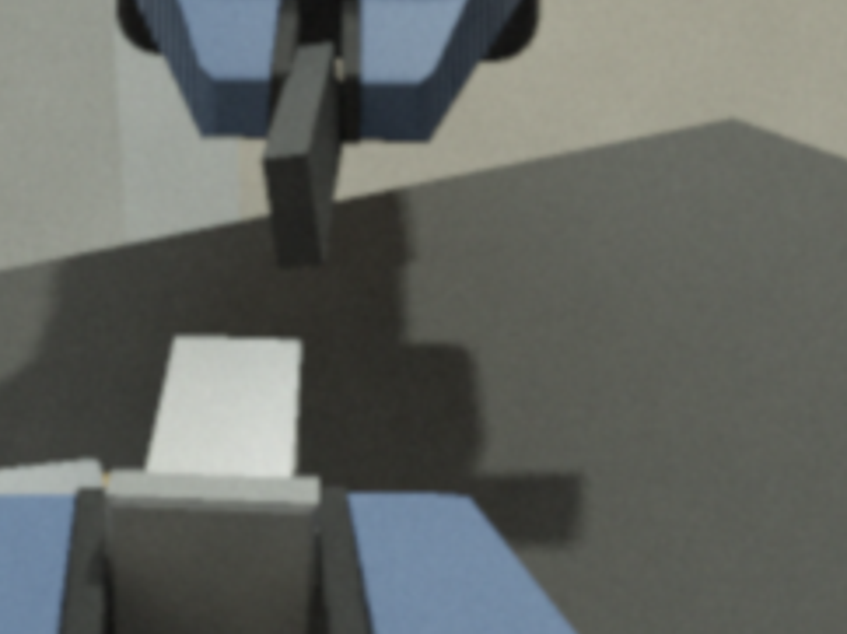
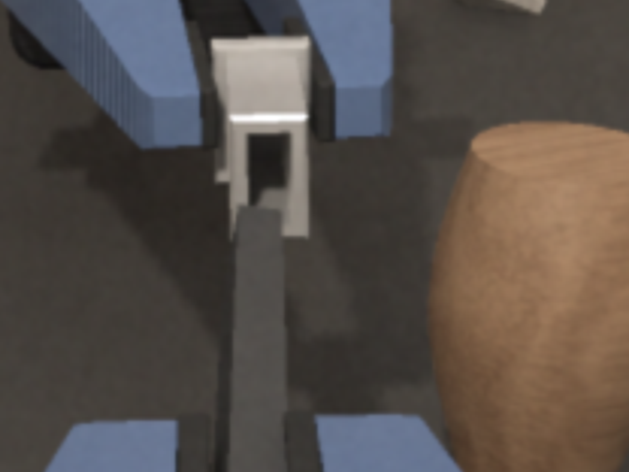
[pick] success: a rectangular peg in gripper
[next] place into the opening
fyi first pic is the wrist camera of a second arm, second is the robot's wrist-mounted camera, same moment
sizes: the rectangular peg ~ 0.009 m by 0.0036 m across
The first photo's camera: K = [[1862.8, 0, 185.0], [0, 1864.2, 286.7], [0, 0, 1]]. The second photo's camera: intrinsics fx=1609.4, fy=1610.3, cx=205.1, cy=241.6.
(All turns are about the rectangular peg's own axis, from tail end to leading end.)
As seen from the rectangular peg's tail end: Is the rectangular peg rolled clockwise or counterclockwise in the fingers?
Clockwise
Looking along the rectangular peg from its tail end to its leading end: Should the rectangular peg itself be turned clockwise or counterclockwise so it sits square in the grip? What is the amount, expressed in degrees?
10° counterclockwise
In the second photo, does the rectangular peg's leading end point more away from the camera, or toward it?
Away
